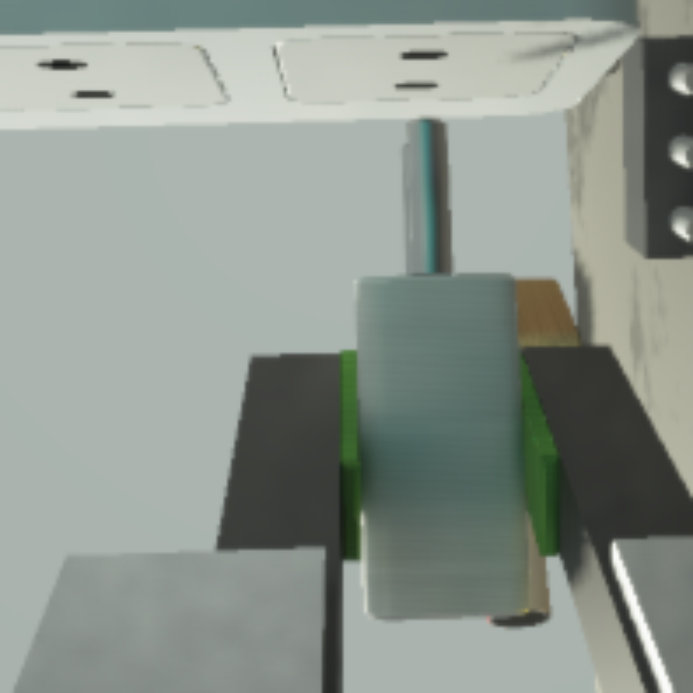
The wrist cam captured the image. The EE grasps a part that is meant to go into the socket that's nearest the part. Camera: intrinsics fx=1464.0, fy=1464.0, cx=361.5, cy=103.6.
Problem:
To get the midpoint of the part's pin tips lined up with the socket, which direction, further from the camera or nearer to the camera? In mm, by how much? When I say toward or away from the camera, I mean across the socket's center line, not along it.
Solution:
0 mm
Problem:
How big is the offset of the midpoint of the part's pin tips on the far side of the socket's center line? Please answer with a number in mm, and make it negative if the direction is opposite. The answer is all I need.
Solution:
0
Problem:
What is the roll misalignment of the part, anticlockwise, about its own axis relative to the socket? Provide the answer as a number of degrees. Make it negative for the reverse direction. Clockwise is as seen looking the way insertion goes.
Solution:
0
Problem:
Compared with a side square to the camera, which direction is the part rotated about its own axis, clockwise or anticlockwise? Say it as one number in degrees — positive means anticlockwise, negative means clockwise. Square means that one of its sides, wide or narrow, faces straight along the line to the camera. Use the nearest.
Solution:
-3
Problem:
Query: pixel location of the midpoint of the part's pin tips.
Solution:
[422, 132]
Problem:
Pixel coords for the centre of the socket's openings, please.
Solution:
[419, 71]
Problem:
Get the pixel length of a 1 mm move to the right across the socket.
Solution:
8.7
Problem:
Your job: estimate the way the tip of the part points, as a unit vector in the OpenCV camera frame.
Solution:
[-0.03, -0.99, 0.16]
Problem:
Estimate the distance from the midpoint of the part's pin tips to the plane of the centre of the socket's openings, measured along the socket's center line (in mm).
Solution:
7 mm
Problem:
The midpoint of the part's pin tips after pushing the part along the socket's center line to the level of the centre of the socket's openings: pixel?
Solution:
[420, 71]
